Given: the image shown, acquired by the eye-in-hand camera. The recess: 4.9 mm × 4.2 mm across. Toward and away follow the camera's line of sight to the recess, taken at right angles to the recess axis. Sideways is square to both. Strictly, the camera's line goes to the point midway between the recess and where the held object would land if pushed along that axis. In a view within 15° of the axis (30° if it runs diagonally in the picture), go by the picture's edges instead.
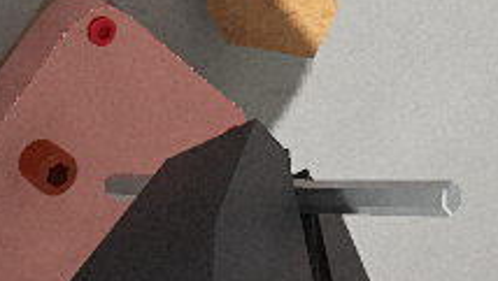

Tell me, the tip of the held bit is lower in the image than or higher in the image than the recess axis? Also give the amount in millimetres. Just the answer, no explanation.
higher, 4.1 mm
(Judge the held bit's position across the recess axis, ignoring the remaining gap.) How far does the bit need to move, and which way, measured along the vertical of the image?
4.1 mm toward the bottom
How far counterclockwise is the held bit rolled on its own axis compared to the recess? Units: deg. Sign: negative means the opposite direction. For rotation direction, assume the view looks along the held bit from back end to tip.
-7
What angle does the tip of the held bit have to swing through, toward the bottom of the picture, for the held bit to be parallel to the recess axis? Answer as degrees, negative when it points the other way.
-20
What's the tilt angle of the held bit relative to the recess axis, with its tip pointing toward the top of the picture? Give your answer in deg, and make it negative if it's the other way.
-20
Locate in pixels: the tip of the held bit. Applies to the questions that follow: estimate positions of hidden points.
(113, 186)
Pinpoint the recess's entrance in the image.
(58, 175)
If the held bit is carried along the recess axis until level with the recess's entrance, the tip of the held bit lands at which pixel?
(69, 154)
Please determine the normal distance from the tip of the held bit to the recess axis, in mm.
4.1 mm
